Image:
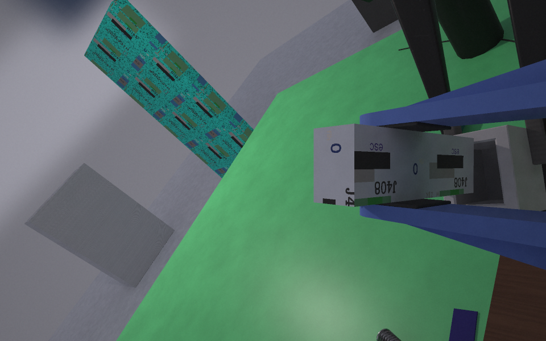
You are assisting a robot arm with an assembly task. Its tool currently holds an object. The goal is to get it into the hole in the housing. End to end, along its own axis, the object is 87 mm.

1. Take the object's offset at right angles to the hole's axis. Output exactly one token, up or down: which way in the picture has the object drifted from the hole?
up
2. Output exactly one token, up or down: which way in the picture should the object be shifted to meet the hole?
down
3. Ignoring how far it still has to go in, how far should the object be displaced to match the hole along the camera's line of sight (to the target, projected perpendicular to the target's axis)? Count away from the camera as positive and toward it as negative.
-8.3 mm
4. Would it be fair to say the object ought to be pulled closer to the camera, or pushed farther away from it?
pulled
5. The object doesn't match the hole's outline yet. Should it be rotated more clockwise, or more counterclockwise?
It should be rotated more counterclockwise.
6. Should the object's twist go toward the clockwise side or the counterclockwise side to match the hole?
counterclockwise
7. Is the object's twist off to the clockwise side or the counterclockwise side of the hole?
clockwise
